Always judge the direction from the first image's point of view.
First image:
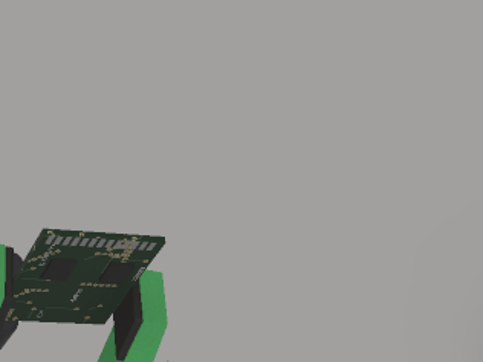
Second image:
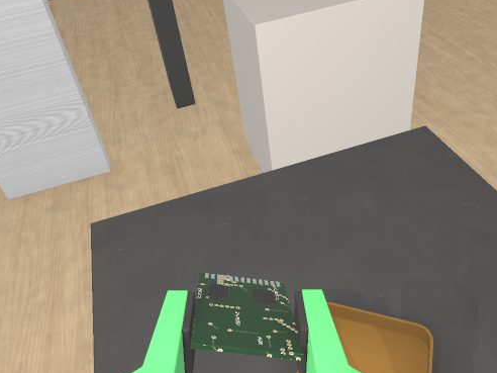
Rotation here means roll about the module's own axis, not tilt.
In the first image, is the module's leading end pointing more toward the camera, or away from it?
Toward
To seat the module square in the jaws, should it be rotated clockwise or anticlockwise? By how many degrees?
Clockwise, 9 deg
